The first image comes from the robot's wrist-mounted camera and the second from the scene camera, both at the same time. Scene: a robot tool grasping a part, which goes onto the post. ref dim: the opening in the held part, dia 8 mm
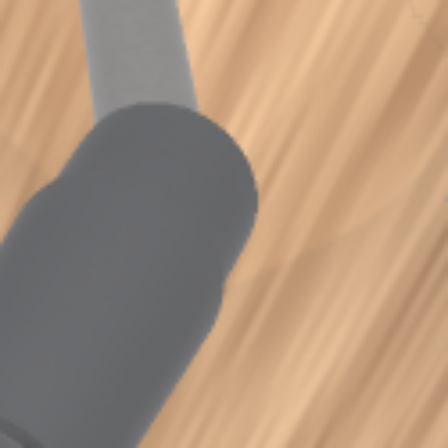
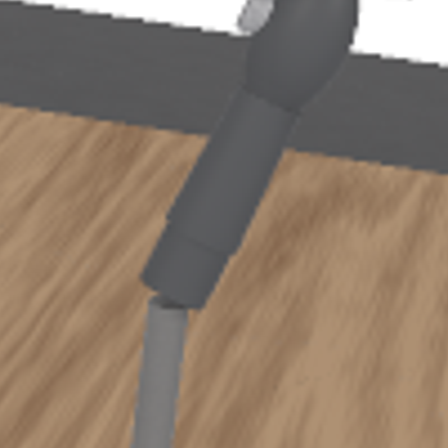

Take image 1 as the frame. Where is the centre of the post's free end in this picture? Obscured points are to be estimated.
[159, 194]
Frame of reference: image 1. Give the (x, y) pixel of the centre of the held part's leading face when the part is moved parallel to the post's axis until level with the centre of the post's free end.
[161, 175]
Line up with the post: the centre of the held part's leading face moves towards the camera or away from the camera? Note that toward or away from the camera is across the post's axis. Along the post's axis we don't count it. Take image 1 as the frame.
Away
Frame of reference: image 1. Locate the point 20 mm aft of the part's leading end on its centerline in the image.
[75, 336]
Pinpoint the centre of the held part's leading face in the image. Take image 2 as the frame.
[171, 293]
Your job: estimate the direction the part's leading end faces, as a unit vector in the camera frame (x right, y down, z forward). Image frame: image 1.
[0.35, -0.56, 0.75]
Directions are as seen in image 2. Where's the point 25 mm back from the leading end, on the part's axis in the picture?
[234, 168]
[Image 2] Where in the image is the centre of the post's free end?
[168, 302]
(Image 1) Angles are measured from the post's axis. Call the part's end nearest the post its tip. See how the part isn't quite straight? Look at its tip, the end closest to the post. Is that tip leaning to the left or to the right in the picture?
Right
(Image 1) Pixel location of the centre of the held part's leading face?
[164, 191]
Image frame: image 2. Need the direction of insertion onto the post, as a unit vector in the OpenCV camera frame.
[-0.11, 0.97, 0.22]
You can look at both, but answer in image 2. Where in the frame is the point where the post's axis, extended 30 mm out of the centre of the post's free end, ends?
[188, 140]
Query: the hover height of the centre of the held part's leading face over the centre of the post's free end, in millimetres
2.3 mm
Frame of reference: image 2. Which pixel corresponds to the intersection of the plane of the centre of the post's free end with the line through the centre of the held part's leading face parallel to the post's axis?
[169, 305]
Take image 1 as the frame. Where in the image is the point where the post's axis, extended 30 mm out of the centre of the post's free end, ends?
[198, 436]
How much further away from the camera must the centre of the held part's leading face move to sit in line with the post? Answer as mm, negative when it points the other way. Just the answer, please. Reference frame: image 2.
1.4
